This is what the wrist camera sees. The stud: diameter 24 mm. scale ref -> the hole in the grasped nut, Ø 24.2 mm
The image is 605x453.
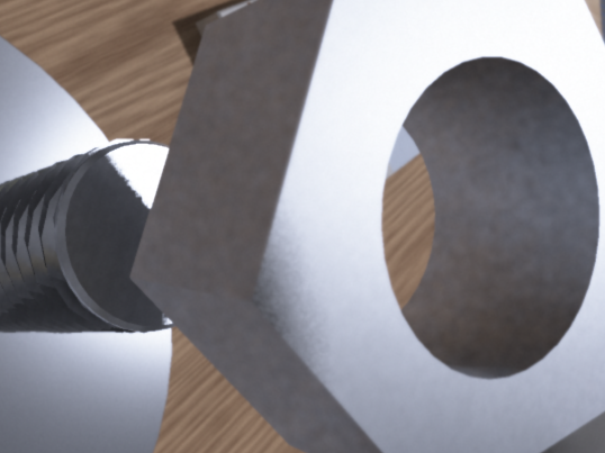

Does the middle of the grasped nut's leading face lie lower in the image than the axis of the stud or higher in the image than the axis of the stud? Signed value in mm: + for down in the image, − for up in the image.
1
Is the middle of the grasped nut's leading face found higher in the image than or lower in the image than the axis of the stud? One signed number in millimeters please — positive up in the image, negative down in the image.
-1
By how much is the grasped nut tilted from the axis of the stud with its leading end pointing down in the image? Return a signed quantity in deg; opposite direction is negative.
-4.9
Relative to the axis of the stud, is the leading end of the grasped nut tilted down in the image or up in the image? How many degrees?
4.9 deg up
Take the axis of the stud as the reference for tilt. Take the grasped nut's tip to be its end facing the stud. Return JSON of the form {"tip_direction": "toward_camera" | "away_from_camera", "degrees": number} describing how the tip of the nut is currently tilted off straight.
{"tip_direction": "away_from_camera", "degrees": 10.1}
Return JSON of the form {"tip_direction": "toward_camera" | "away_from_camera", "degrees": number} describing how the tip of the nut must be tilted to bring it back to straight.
{"tip_direction": "toward_camera", "degrees": 10.1}
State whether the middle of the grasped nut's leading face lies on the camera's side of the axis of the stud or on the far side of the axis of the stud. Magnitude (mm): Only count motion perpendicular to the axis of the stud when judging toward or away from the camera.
5 mm to the far side
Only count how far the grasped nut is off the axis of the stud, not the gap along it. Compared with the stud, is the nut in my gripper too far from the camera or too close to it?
It's too far from the camera.
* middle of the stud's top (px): (154, 234)
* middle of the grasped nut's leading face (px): (345, 217)
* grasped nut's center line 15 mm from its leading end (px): (454, 218)
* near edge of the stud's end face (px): (66, 247)
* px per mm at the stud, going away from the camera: 7.4
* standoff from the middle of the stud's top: 27 mm
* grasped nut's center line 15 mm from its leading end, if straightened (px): (472, 199)
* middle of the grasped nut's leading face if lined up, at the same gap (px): (306, 209)
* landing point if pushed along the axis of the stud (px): (191, 240)
